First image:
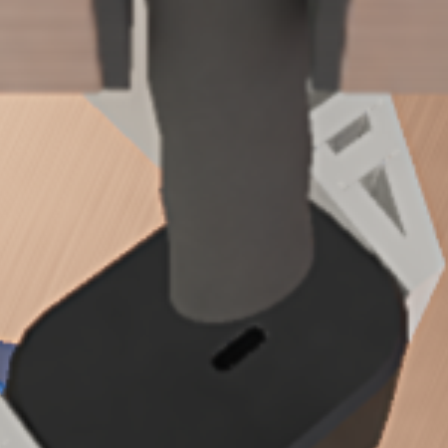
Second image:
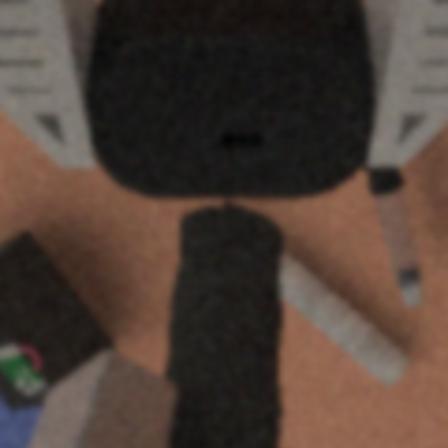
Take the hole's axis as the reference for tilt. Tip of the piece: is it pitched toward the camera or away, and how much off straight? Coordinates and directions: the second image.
Away, 4.9°
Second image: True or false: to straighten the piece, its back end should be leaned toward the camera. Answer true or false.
false
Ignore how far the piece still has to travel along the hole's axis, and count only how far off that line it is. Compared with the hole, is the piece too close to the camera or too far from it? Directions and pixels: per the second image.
Too far
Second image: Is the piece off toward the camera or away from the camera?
away from the camera
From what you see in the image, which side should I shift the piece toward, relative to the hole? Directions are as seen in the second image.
The right
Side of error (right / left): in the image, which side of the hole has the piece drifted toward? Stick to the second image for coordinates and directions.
Left
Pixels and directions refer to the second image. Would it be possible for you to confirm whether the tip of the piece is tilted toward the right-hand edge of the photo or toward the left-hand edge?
It is tilted toward the right-hand edge.
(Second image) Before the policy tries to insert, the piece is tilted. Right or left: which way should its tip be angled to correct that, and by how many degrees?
Left, 2.3 degrees
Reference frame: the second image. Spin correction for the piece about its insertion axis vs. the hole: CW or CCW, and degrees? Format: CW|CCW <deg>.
CCW 11.0
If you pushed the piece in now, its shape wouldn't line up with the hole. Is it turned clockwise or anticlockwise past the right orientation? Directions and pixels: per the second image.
It's turned clockwise past it.
